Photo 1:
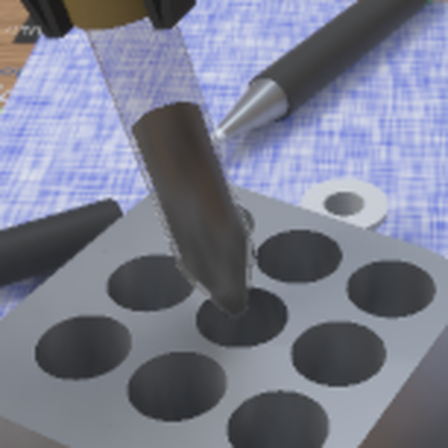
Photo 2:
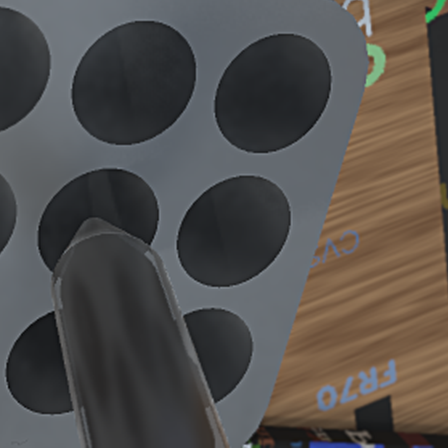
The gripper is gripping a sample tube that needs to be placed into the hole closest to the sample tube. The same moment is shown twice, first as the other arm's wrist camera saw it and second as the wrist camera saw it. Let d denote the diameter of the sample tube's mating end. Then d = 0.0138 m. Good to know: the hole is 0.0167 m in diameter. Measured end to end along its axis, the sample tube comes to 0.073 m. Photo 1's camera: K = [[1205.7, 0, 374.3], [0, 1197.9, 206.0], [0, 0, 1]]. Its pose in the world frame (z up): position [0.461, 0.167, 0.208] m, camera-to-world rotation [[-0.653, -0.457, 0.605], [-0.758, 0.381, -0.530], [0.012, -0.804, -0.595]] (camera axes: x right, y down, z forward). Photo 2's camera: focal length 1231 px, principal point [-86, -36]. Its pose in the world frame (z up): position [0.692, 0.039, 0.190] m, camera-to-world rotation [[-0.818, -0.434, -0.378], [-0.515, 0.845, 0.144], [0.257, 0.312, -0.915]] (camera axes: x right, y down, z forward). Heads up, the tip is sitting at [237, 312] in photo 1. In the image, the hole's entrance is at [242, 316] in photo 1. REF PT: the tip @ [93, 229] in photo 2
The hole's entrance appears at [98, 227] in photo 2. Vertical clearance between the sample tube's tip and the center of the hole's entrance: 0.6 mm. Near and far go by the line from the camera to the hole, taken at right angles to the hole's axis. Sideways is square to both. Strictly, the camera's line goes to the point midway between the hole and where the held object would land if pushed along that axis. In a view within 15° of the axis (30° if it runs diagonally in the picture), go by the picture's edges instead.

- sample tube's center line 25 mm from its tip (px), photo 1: [195, 198]
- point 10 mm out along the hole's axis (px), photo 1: [239, 274]
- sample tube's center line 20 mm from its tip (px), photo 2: [119, 323]
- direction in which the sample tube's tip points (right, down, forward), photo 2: [-0.01, -0.32, 0.95]
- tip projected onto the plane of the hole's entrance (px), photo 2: [91, 227]
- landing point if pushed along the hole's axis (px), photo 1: [237, 314]

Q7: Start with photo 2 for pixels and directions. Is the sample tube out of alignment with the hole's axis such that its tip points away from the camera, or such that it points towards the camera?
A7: away

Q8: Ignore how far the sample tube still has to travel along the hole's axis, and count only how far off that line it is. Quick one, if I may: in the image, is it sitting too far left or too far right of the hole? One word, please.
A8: left

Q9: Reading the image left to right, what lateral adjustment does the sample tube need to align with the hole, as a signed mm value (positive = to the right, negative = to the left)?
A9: +1 mm

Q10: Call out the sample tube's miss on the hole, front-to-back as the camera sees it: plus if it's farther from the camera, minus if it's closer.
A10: -1 mm

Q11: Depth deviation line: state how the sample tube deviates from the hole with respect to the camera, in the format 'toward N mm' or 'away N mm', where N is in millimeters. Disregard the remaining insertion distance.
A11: toward 1 mm

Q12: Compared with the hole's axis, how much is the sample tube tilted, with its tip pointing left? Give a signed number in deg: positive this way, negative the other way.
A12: -12

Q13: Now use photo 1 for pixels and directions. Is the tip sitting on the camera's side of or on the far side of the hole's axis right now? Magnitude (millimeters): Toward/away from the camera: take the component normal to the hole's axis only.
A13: 1 mm to the far side
